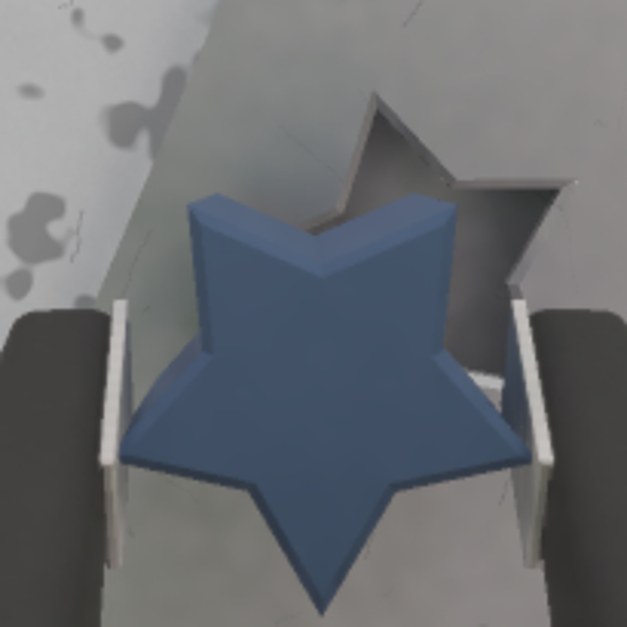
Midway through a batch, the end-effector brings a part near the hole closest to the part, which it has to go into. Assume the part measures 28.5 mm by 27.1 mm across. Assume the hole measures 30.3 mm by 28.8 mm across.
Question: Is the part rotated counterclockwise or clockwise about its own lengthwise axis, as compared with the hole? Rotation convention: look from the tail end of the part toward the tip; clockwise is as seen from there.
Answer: counterclockwise
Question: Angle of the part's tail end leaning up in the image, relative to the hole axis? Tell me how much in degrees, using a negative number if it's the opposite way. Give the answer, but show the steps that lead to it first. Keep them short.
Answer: Tip at (314, 326)
30 mm back along its center line: (318, 360)
If it were straight, that would be at (324, 383)
The difference has a component of 22.8 px up in the image
At about 13.14 px/mm, that's 22.8 / 13.14 = 1.7 mm
Its tail end leans asin(1.7 / 30) = 3° that way, so its tip points down in the image
So: 3
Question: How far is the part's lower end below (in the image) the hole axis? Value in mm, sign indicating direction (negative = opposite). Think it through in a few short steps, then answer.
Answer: Tip at (314, 326), hole at (414, 276)
Gap along the axis ≈ 3.8 mm
Pushed straight in, it lands at (313, 320)
Its miss has a component of 44.2 px down in the image
Scale that way ≈ 10.7 px/mm
Offset = 44.2 / 10.7 = 4.1 mm
So: 4.1
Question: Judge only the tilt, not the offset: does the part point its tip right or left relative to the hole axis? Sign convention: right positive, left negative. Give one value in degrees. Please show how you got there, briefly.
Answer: Tip at (314, 326)
30 mm back along its center line: (318, 360)
If it were straight, that would be at (324, 383)
The difference has a component of 6.3 px left
At about 13.3 px/mm, that's 6.3 / 13.3 = 0.5 mm
Its tail end leans asin(0.5 / 30) = 1° that way, so its tip points right
So: 1
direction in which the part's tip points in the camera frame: [0.02, -0.04, 1.00]
